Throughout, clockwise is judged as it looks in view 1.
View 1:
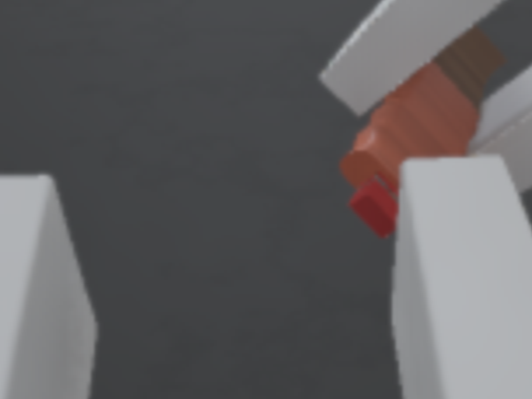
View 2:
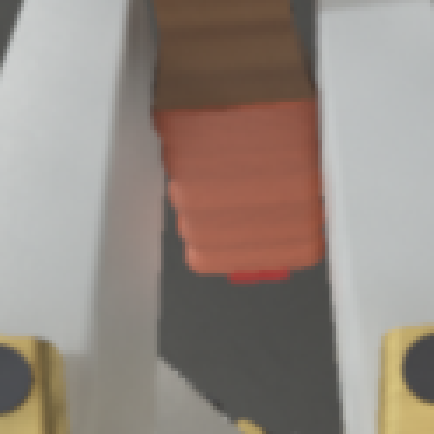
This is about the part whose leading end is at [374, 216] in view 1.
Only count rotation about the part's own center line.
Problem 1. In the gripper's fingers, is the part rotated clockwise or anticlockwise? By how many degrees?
clockwise, 2°
